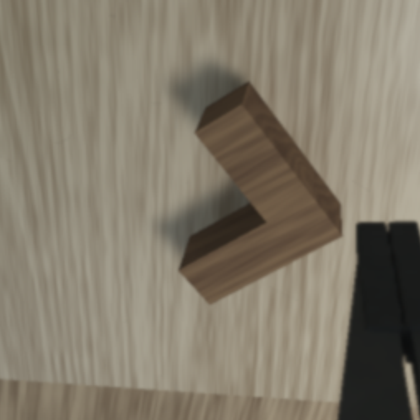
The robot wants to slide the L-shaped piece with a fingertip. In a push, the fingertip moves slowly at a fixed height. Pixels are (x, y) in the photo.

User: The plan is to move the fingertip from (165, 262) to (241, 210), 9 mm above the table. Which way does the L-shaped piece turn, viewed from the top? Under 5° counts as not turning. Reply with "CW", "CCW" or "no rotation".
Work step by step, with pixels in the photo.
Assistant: In the photo, it goes mostly right.
The center of mass is at (260, 202). Projected to the push's height, it's at (261, 196).
The push's line passes through the center of mass.
Pushing right, through the center of mass, slides it with almost no turn.
Answer: no rotation
